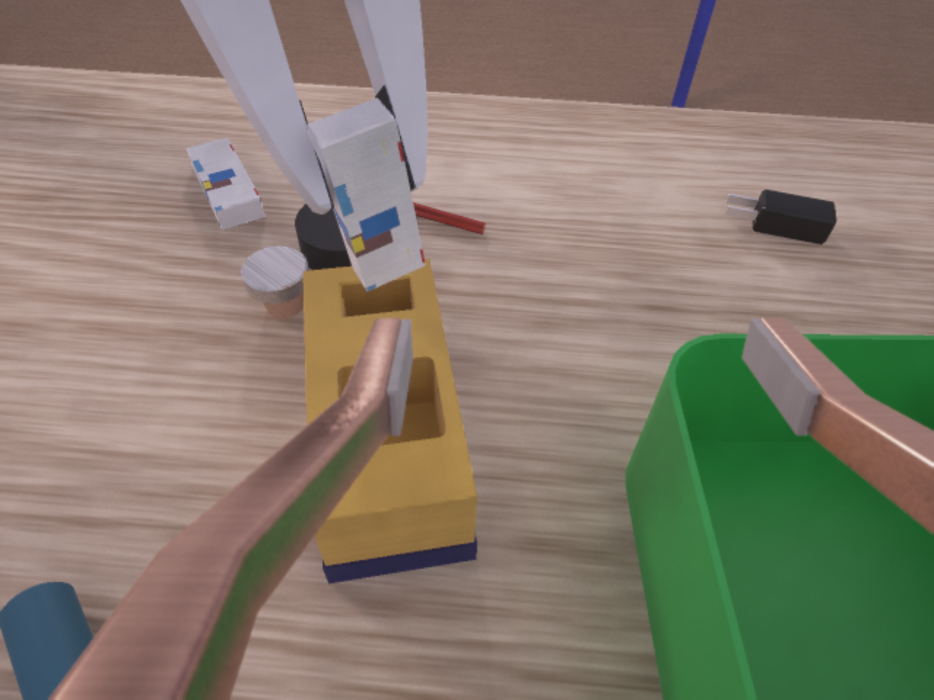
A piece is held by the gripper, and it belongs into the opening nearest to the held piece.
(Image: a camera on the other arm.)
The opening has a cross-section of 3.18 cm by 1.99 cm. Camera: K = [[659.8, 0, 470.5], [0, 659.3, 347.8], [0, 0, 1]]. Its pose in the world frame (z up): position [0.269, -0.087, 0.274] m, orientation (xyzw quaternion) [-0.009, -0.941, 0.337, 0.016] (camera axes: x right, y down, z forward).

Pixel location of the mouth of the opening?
[377, 295]
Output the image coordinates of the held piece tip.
[389, 268]
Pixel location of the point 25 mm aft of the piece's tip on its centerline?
[378, 225]
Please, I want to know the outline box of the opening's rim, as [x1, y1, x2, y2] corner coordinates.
[340, 276, 414, 315]
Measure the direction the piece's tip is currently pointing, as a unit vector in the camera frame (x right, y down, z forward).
[0.09, 0.60, 0.80]
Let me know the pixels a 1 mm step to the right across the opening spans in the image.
2.2
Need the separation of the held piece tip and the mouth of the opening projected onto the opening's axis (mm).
17.2 mm
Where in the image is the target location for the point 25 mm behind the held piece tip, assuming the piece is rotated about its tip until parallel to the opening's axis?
[385, 223]
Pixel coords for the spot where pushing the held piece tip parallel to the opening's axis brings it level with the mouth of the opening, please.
[392, 295]
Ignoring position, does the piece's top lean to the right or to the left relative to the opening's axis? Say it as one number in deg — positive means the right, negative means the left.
-6.8
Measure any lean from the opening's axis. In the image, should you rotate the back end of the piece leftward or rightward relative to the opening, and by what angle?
Rightward, 6.8°
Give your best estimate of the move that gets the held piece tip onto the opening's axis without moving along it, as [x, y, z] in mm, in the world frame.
[6.8, -0.1, 0.0]
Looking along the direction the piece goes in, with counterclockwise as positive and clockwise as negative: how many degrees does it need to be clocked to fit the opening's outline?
-18.4°
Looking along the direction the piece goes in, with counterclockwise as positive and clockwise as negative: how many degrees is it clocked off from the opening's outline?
18.4°
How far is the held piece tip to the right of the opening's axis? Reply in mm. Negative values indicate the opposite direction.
+6.8
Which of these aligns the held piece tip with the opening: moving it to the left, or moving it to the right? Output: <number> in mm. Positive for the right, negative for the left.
-6.8
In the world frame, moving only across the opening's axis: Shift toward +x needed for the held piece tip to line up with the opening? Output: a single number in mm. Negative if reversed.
+6.8
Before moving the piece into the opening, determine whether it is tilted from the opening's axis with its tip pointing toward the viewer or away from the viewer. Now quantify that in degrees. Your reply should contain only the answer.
away, 1.7°
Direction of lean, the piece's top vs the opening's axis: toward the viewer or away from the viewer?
toward
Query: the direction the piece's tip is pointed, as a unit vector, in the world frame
[-0.11, -0.05, -0.99]
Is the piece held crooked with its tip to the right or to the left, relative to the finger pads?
right
